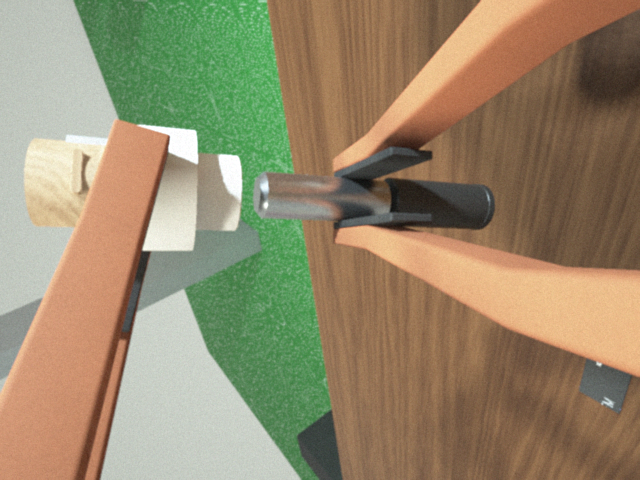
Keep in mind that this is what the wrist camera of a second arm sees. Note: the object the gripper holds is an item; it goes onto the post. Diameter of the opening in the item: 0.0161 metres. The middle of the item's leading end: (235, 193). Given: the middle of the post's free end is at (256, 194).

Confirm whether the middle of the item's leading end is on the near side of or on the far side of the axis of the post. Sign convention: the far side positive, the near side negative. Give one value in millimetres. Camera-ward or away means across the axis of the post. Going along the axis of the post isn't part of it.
0

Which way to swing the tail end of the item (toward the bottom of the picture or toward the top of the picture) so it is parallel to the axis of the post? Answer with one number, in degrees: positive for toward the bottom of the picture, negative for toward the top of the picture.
0
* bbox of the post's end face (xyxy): [253, 177, 260, 211]
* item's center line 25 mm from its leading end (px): (149, 189)
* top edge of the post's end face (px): (257, 177)
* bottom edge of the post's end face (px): (255, 211)
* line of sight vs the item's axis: 81°
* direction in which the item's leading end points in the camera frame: [0.94, 0.02, 0.35]
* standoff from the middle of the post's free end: 7 mm
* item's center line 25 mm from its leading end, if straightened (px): (149, 188)
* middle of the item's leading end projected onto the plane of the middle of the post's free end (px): (256, 194)
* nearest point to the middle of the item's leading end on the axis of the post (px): (235, 193)
